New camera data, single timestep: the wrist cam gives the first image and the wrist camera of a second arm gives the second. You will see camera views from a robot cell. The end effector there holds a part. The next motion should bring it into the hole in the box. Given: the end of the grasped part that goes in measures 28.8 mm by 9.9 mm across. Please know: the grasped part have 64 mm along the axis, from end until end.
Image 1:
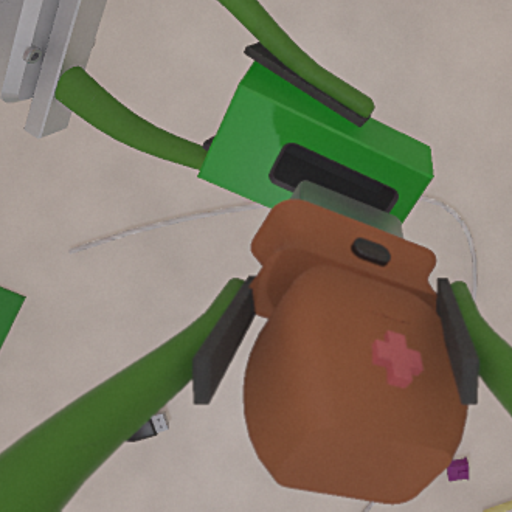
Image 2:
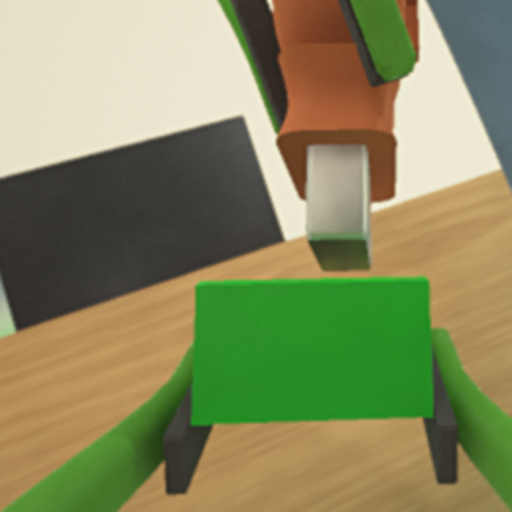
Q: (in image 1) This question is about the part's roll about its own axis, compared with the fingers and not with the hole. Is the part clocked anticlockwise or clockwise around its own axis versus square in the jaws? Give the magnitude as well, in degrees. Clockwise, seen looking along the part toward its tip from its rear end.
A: clockwise, 30°
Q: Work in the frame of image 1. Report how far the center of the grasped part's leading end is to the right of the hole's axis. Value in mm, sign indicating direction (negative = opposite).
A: 3.3
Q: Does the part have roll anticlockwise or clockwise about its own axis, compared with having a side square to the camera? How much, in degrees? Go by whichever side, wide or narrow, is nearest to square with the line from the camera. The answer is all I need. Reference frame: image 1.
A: clockwise, 33°
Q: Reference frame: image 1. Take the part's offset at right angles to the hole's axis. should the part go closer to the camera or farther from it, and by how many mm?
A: closer to the camera, 4.4 mm
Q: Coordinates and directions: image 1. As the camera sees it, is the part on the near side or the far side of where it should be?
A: the far side
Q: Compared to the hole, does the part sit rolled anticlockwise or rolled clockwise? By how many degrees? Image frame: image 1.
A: clockwise, 3°
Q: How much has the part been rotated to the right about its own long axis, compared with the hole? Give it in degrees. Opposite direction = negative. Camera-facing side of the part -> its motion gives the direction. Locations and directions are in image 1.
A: 3
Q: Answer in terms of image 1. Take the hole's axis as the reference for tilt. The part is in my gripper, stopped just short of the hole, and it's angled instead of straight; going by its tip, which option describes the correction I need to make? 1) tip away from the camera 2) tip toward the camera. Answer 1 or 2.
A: 1
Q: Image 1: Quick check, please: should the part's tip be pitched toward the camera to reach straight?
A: No
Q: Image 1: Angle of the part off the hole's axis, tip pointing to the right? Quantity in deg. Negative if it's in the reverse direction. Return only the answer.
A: -8
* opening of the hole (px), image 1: (334, 186)
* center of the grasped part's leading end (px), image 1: (343, 212)
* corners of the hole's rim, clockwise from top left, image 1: (288, 143), (397, 193), (376, 226), (270, 179)
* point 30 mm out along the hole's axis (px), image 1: (320, 263)
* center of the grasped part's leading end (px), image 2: (342, 257)
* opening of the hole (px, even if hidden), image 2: (323, 281)
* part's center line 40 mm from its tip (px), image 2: (343, 53)
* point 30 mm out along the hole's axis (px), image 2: (322, 108)
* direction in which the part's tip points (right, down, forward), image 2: [0.02, 0.94, -0.33]
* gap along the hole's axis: 4.3 mm
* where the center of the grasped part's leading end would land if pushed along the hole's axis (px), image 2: (342, 281)
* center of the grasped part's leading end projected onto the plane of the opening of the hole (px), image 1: (344, 202)
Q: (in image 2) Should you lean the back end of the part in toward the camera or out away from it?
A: toward
